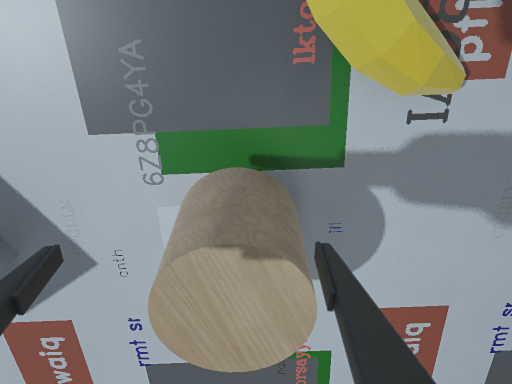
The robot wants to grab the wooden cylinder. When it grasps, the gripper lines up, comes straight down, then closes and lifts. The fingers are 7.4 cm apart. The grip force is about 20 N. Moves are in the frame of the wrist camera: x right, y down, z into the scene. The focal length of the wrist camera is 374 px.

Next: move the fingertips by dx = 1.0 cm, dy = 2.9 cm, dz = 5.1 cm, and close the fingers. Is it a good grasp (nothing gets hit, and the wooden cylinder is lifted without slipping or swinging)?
Yes

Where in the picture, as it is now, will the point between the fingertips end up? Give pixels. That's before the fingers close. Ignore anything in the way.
(234, 299)

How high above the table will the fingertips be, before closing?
5.5 cm
